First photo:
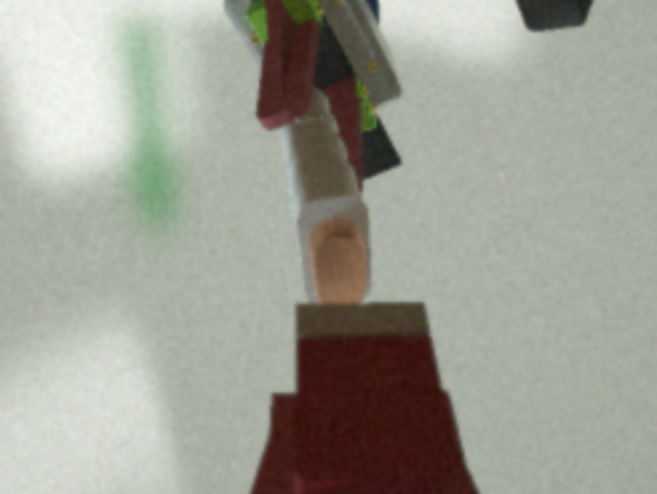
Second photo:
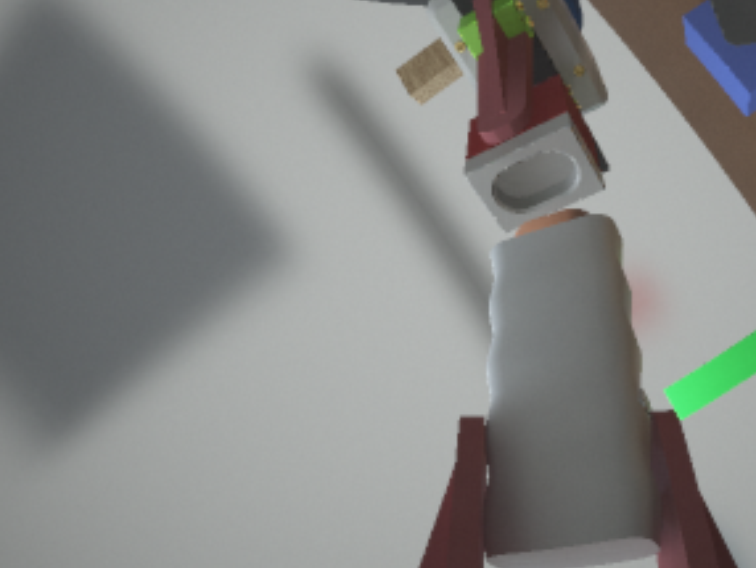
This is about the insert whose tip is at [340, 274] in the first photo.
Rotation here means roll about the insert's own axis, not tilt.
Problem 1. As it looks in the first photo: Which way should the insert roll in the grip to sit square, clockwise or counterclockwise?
counterclockwise
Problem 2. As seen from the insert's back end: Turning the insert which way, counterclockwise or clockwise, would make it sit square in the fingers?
clockwise
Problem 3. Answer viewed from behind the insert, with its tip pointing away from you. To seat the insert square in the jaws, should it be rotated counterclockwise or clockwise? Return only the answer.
clockwise
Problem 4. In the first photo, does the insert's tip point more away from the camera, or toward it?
toward
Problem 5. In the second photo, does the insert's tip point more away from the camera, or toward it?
away
